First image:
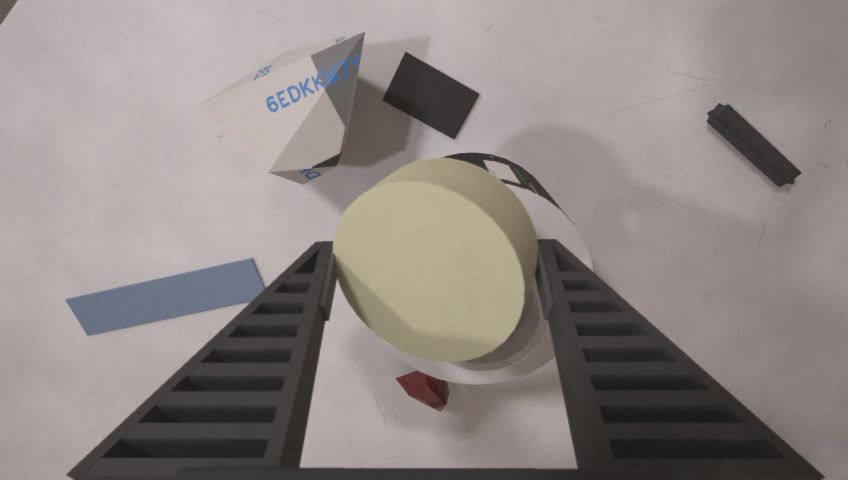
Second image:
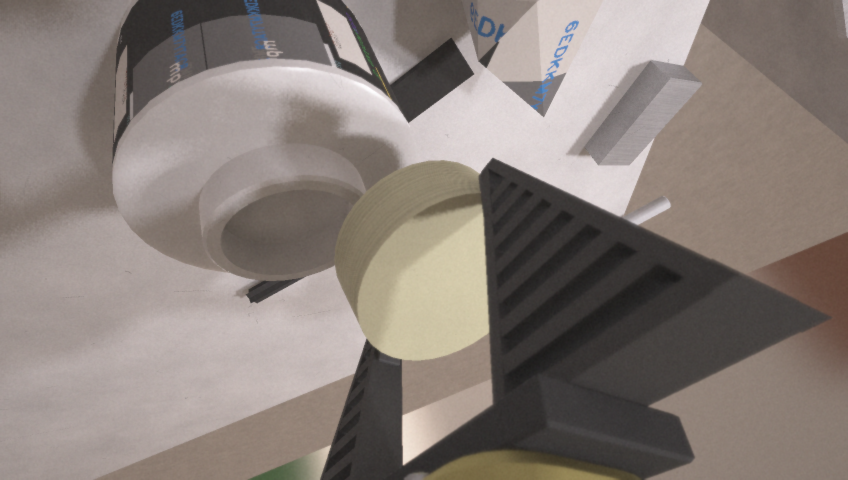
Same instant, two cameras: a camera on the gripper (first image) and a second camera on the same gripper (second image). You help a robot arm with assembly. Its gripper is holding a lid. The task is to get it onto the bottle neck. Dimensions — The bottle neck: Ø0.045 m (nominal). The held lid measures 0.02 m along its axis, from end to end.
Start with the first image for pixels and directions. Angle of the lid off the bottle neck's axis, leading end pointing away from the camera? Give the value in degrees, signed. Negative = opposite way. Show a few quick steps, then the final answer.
Leading end at [447, 244]
10 mm back along its center line: [434, 261]
If it were straight, that would be at [448, 259]
The difference has a component of 0.7 px further from the camera
At about 3.45 px/mm, that's 0.7 / 3.45 = 0.2 mm
Its rear end leans asin(0.2 / 10) = 1° that way, so its leading end points nearer to the camera
Final answer: -1

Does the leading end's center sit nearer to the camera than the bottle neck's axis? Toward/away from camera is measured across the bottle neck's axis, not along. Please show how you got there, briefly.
The first image: leading end at [447, 244], bottle neck at [483, 317]
The second image: leading end at [422, 244], bottle neck at [294, 236]
Let g be the gap along the axis, d the offset away from the first image's camera, and s the offset to the right in the first image
s ≈ -7.6 mm
In the first image it looks -21.6 mm out along the axis: 0.54 g + 0.84 d + 0.04 s = -21.6
In the second image it looks 9.6 mm out along the axis: 0.8 g - 0.16 d + 0.57 s = 9.6
Solving: g = 10.9 mm, d = -32.4 mm
Final answer: Yes
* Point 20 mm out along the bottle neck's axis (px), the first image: [490, 355]
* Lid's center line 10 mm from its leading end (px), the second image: [437, 263]
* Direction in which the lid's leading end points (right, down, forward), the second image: [-0.42, -0.51, 0.75]
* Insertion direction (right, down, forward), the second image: [-0.33, -0.79, 0.52]
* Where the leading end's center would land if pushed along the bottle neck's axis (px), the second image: [409, 214]
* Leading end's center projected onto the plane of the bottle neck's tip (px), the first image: [446, 230]
